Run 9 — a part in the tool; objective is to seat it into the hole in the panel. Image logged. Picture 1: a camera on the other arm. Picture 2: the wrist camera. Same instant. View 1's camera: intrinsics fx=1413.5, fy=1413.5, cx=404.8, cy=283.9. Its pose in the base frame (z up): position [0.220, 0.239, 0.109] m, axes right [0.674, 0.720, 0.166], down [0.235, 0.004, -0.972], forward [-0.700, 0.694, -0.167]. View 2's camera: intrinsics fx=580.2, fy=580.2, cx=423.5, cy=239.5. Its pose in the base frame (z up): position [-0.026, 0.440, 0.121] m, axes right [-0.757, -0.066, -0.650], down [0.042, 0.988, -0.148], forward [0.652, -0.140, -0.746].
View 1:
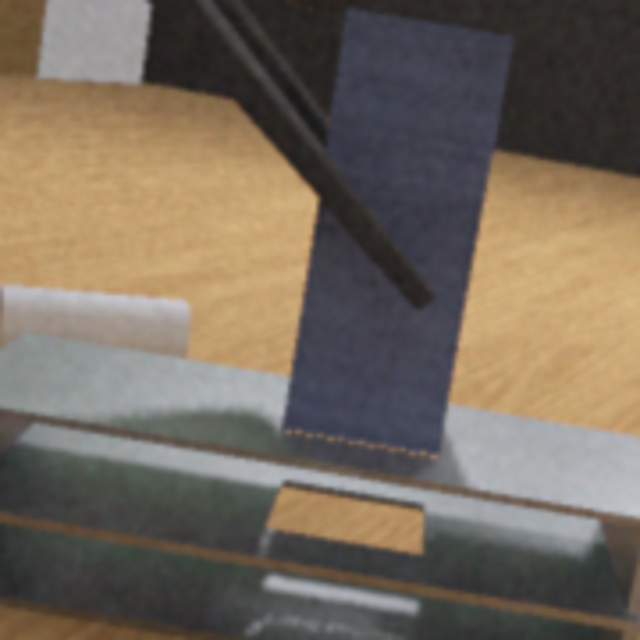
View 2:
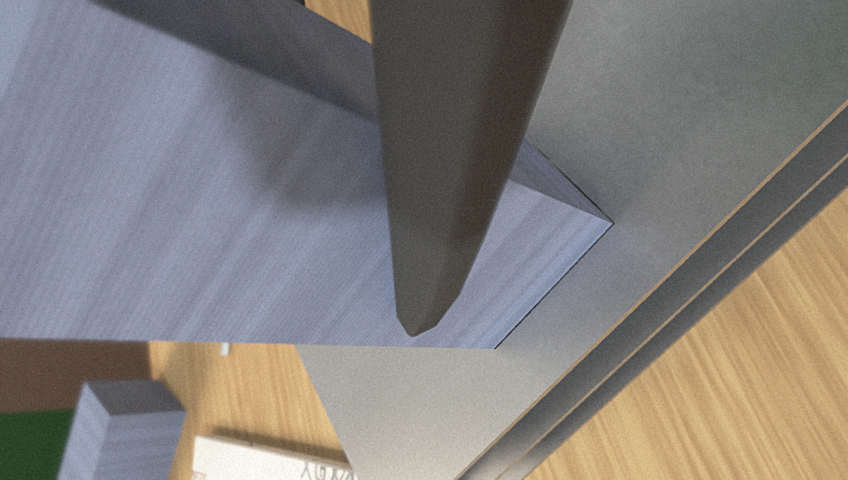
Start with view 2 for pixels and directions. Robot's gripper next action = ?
It's lined up and straight, so push it straight in.
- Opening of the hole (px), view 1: (364, 422)
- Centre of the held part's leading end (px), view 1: (365, 421)
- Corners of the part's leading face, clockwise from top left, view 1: (298, 390), (440, 414), (439, 456), (281, 429)
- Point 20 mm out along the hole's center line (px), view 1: (381, 322)
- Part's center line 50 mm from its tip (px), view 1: (408, 165)
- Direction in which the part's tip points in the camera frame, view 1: [-0.17, 0.97, 0.17]
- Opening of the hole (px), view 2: (500, 230)
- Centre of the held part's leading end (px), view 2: (499, 230)
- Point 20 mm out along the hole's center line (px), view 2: (427, 209)
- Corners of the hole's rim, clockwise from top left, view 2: (506, 117), (615, 223), (494, 350), (412, 235)
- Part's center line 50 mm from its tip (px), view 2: (253, 157)
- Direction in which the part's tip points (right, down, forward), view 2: [0.65, 0.15, 0.74]
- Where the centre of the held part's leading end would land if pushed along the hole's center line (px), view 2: (500, 230)
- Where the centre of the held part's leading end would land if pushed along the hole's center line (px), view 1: (364, 422)
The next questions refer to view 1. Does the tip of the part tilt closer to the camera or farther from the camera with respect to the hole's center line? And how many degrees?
0 deg
